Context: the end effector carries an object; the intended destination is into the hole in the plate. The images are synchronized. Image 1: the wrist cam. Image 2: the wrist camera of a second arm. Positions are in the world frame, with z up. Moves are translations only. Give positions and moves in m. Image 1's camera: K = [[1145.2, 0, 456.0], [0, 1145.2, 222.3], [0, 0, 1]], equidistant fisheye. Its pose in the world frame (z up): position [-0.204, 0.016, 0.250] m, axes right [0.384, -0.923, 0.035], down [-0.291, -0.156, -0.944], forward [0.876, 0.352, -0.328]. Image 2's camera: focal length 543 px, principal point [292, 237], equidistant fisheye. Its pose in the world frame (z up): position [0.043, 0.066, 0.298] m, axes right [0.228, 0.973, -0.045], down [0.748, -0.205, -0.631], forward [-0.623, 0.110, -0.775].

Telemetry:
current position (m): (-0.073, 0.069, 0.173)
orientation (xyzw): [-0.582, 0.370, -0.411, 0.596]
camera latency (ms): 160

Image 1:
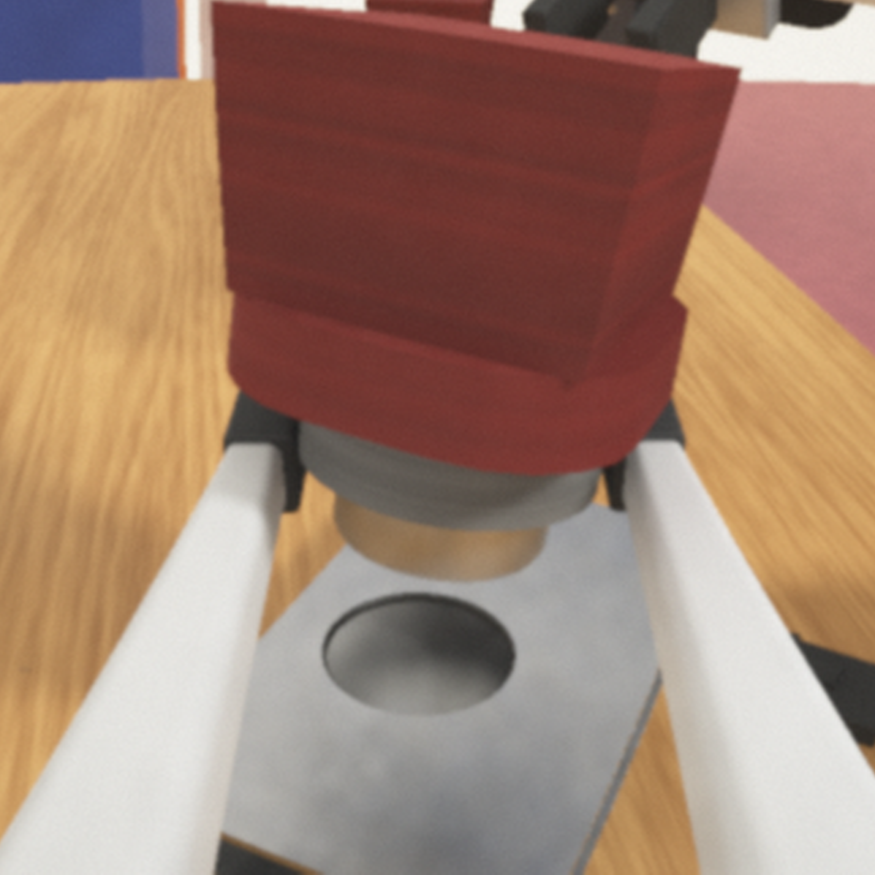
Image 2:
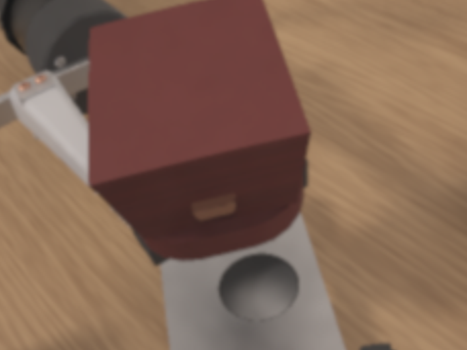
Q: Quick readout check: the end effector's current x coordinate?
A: -0.073 m

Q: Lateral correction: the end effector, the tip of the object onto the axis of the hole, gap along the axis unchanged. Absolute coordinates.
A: (-0.063, 0.076, 0.173)
